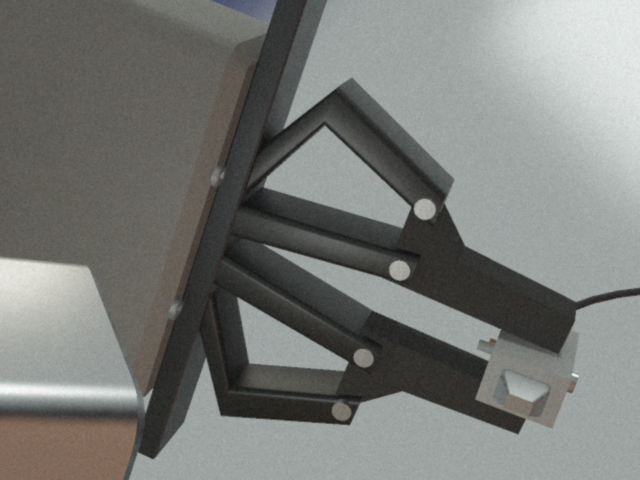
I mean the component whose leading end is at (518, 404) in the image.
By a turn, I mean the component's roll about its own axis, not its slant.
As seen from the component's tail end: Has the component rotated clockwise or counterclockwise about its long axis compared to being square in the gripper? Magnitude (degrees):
4.9° clockwise
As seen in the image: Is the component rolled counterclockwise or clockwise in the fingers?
Counterclockwise
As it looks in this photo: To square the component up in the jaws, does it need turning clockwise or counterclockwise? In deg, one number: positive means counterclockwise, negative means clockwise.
-4.9
